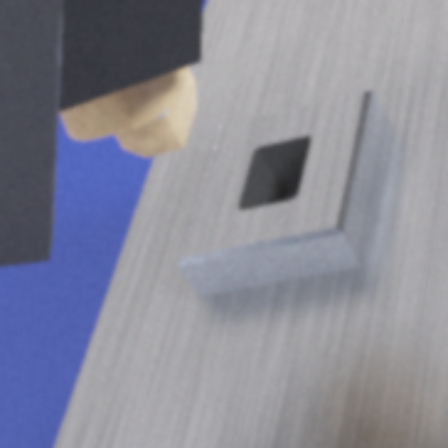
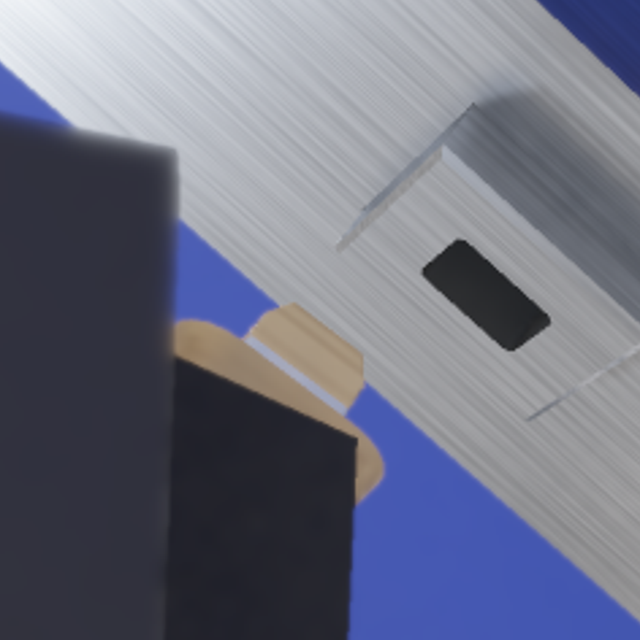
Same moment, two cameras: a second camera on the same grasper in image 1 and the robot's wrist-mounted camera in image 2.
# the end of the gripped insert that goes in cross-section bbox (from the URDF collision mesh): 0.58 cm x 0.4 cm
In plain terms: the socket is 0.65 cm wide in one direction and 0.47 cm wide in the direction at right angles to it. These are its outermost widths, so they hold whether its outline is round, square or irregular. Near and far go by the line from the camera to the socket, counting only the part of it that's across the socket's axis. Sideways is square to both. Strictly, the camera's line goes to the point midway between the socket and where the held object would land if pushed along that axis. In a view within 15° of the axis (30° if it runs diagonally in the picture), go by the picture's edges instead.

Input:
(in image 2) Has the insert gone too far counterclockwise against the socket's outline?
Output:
Yes
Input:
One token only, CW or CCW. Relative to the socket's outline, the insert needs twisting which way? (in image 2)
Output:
CW
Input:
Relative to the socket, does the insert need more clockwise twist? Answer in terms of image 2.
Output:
Yes.
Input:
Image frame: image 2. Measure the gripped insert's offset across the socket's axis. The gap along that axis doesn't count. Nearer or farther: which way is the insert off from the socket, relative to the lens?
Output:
Nearer
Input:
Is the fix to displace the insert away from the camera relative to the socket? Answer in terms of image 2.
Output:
Yes
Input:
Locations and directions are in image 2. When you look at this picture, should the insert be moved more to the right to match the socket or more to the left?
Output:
right
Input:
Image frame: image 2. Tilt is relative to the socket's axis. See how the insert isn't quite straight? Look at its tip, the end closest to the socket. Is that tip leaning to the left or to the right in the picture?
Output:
Left
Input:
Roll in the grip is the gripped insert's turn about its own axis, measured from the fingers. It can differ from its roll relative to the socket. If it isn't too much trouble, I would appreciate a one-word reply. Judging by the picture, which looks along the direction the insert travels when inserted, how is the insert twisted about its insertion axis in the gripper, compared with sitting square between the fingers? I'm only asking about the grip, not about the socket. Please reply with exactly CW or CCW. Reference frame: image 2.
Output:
CCW
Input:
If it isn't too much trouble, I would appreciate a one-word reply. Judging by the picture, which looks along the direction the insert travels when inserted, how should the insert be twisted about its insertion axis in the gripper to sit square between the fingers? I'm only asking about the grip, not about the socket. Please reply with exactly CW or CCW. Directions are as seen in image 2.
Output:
CW
